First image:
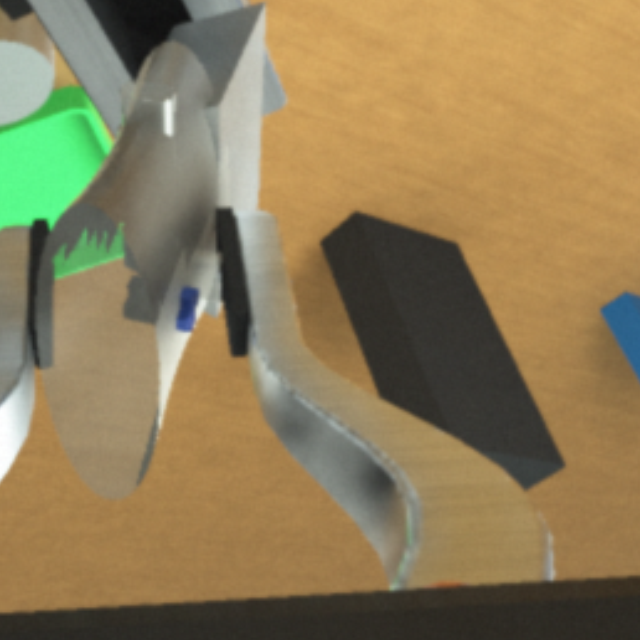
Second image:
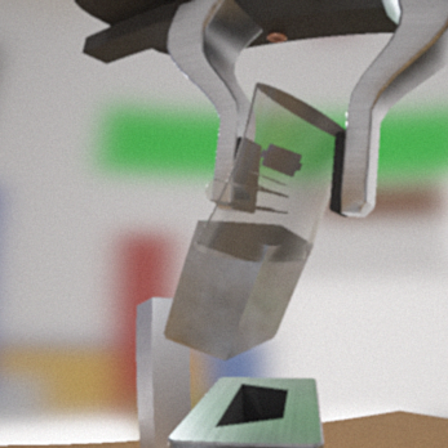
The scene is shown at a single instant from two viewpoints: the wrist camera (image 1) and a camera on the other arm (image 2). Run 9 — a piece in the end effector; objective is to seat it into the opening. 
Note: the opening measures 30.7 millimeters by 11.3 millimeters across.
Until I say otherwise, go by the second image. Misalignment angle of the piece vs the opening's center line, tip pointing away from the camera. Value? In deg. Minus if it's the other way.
18

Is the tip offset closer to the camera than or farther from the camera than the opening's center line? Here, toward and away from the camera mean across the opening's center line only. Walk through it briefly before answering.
The second image: tip at (230, 336), opening at (258, 402)
The first image: tip at (220, 94), opening at (153, 34)
Let g be the gap along the axis, d the offset away from the second image's camera, and s the offset to the right in the second image
s ≈ -5.2 mm
In the second image it looks 13.5 mm out along the axis: 0.96 g + 0.29 d + 0.01 s = 13.5
In the first image it looks 9.5 mm out along the axis: 0.62 g + 0.74 d + 0.27 s = 9.5
Solving: g = 12.9 mm, d = 3.9 mm
So: Farther

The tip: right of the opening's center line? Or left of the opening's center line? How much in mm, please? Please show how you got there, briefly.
Tip at (230, 336), opening at (258, 402)
Gap along the axis ≈ 13.0 mm
Pushed straight in, it lands at (232, 397)
Its miss has a component of 25.4 px left
Scale that way ≈ 4.88 px/mm
Offset = 25.4 / 4.88 = 5.2 mm
So: 5.2 mm left

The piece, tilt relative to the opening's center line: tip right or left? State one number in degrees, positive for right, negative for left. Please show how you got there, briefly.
Tip at (230, 336)
30 mm back along its center line: (284, 196)
If it were straight, that would be at (230, 189)
The difference has a component of 52.0 px right
At about 5.18 px/mm, that's 52.0 / 5.18 = 10.0 mm
Its tail end leans asin(10.0 / 30) = 19° that way, so its tip points left
So: -19

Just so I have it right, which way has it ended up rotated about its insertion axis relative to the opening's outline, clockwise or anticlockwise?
Clockwise

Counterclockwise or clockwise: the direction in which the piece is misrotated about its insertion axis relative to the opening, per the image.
clockwise
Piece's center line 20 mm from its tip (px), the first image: (175, 195)
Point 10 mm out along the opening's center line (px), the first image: (165, 81)
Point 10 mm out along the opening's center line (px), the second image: (257, 353)
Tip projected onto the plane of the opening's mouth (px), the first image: (201, 32)
